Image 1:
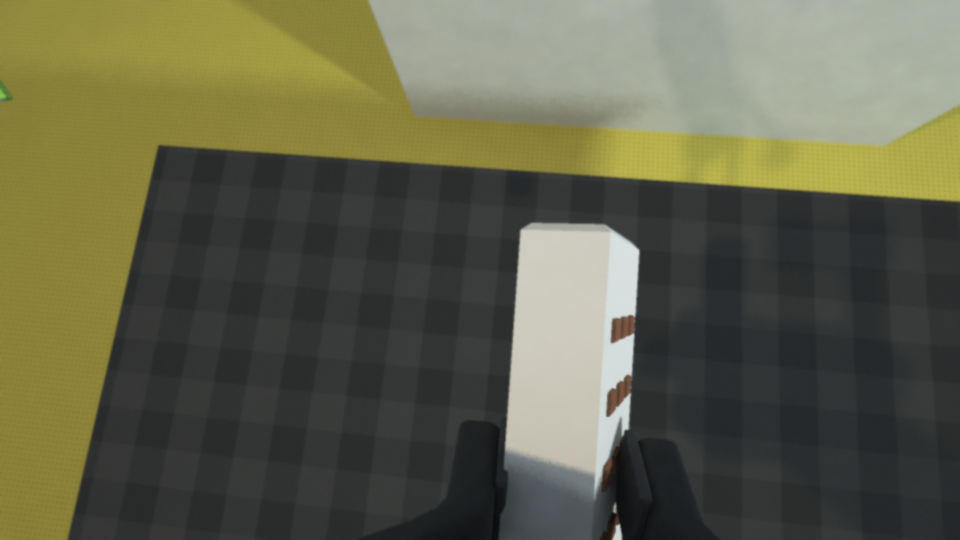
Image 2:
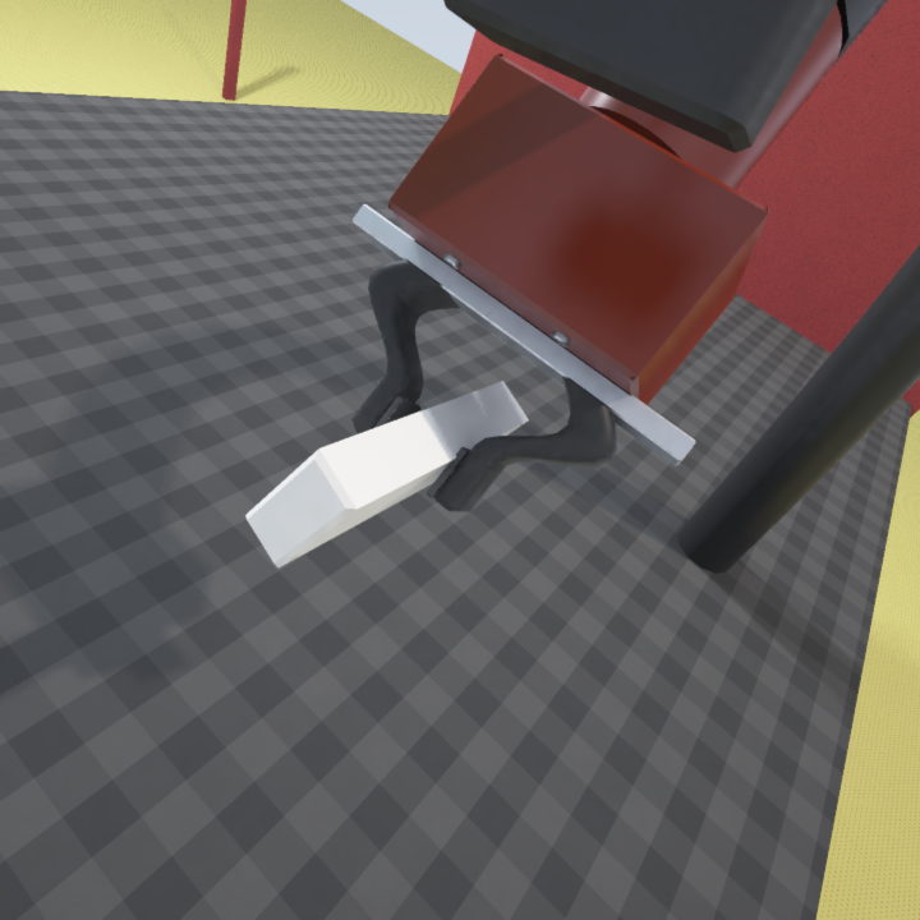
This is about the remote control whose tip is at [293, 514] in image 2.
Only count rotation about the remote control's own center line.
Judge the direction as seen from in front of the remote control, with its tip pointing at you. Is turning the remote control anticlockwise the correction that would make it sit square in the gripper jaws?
Yes

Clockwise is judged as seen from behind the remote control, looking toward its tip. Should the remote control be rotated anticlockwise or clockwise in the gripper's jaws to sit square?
Clockwise

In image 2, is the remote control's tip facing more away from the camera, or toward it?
Toward
